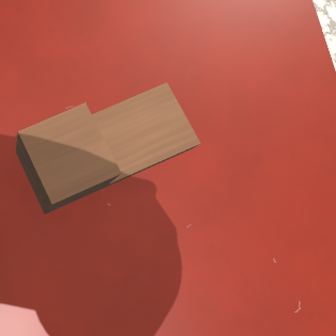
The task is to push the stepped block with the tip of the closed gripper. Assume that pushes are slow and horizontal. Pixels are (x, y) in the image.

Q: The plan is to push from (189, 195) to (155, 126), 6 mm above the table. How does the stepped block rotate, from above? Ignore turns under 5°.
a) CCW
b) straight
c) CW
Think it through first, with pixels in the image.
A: In the image, it goes mostly up.
The center of mass is at (87, 153). Projected to the push's height, it's at (83, 157).
The push's line passes right of the center of mass.
Pushing up, right of the center of mass, turns it counterclockwise.
Answer: a
